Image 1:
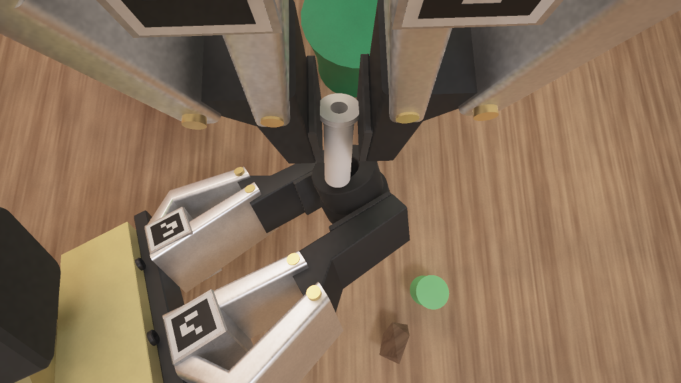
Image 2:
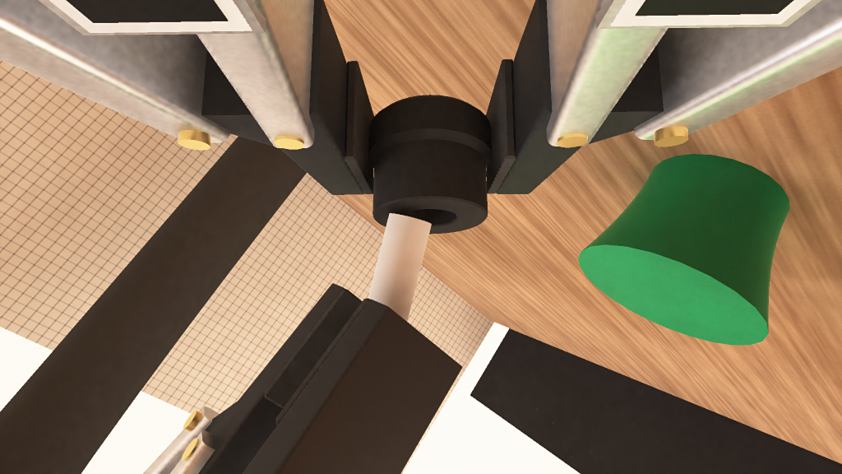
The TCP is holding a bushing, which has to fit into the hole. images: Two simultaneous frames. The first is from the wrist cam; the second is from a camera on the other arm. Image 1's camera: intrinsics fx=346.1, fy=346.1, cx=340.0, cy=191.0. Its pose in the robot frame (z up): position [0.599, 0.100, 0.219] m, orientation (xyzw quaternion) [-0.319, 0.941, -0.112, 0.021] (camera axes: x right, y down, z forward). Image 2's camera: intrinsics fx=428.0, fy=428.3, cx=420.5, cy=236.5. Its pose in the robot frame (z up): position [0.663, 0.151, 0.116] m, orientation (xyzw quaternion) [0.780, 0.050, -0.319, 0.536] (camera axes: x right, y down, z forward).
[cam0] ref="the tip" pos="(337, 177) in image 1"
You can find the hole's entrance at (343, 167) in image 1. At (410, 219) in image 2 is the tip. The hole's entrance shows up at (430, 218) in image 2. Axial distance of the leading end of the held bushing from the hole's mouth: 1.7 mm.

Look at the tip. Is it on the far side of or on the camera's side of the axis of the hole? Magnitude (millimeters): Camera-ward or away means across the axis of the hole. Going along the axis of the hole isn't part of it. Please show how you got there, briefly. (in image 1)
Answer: Image 1: tip at (337, 177), hole at (343, 167)
Image 2: tip at (410, 219), hole at (430, 218)
Let g be the gap along the axis, d the offset away from image 1's camera, and s the offset to the right in image 1
s ≈ -3.5 mm
In image 1 it looks -2.5 mm out along the axis: 0.73 g + 0.68 d + 0.01 s = -2.5
In image 2 it looks -4.3 mm across the axis (right is positive): 0.96 d - 0.26 s = -4.3
Solving: g = 1.7 mm, d = -5.4 mm
=> Camera's side, 5.4 mm

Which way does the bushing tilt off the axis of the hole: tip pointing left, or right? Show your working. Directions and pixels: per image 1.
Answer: Tip at (337, 177)
30 mm back along its center line: (338, 117)
If it were straight, that would be at (309, 114)
The difference has a component of 25.8 px right
At about 3.23 px/mm, that's 25.8 / 3.23 = 8.0 mm
Its rear end leans asin(8.0 / 30) = 15° that way, so its tip points left
=> Left

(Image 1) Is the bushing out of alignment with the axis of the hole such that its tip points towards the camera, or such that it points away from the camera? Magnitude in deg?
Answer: Away, 11°
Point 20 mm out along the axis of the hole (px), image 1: (327, 128)
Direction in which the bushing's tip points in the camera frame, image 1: [-0.02, 0.58, 0.82]
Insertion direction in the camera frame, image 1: [0.29, 0.63, 0.72]
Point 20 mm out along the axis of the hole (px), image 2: (430, 305)
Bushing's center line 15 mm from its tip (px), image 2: (393, 285)
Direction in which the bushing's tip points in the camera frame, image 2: [0.24, -0.97, 0.05]
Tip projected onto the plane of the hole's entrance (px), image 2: (410, 211)
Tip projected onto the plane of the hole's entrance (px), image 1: (338, 180)
